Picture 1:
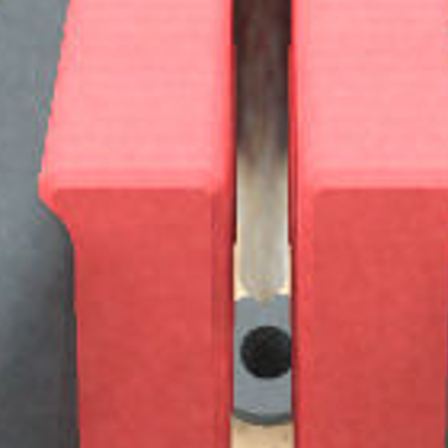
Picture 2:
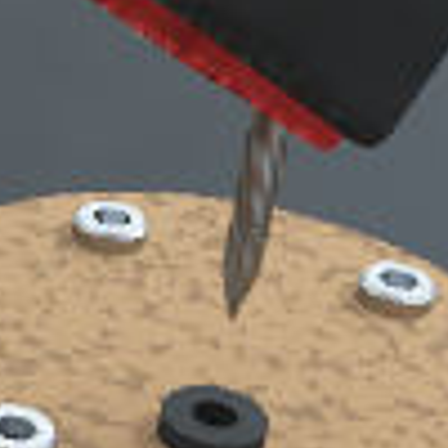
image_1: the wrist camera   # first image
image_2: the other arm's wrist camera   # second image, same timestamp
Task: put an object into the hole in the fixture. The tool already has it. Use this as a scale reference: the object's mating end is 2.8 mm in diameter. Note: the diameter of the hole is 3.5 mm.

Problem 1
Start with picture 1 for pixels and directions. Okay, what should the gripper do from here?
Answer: It's lined up and straight, so push it straight in.
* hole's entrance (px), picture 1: [267, 352]
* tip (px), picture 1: [262, 303]
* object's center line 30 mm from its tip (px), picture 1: [262, 68]
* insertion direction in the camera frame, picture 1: [0.00, 0.63, 0.78]
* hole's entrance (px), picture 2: [215, 414]
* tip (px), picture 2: [230, 319]
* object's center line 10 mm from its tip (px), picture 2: [256, 193]
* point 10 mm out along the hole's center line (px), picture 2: [240, 296]
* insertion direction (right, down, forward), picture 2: [-0.09, 0.80, 0.59]
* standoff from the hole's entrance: 8.0 mm
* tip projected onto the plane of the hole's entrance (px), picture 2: [211, 412]
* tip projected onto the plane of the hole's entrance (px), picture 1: [262, 354]
